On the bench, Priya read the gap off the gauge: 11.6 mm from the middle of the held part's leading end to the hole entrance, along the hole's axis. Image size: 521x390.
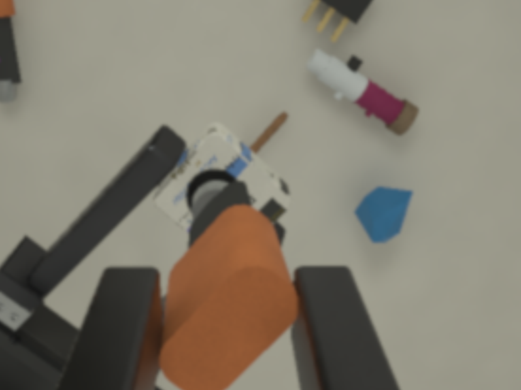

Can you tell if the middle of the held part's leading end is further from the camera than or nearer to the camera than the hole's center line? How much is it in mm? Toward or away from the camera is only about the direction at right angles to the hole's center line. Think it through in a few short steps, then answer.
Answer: Leading end at (216, 201), hole at (214, 196)
Gap along the axis ≈ 11.6 mm
Pushed straight in, it lands at (216, 191)
Its miss has a component of 5.5 px nearer to the camera
Scale that way ≈ 2.68 px/mm
Offset = 5.5 / 2.68 = 2.1 mm
Answer: Nearer, 2.1 mm
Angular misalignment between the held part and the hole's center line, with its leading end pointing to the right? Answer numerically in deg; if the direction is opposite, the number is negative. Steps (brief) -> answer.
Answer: Leading end at (216, 201)
50 mm back along its center line: (220, 248)
If it were straight, that would be at (214, 260)
The difference has a component of 5.7 px to the right
At about 3.63 px/mm, that's 5.7 / 3.63 = 1.6 mm
Its back end leans asin(1.6 / 50) = 2° that way, so its leading end points to the left
Answer: -2
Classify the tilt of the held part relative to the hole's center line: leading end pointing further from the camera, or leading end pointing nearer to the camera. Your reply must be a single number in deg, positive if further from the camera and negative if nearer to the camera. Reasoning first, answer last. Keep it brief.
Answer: Leading end at (216, 201)
50 mm back along its center line: (220, 248)
If it were straight, that would be at (214, 260)
The difference has a component of 11.4 px nearer to the camera
At about 3.34 px/mm, that's 11.4 / 3.34 = 3.4 mm
Its back end leans asin(3.4 / 50) = 4° that way, so its leading end points further from the camera
Answer: 4
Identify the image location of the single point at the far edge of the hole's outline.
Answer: (213, 221)
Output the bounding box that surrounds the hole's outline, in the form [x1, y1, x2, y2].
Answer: [188, 171, 240, 221]
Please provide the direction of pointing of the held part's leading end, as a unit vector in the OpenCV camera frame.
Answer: [-0.03, -0.38, 0.93]
